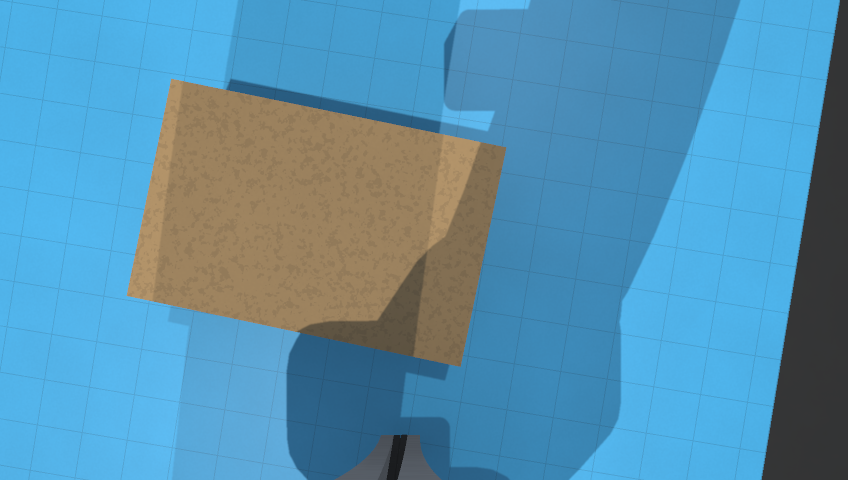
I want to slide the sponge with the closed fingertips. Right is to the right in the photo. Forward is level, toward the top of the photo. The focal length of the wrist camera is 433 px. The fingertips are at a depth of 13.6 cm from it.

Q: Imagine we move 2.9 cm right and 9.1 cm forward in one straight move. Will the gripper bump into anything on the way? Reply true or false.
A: true

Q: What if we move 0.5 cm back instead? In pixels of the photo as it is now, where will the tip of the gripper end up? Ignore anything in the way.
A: (401, 477)
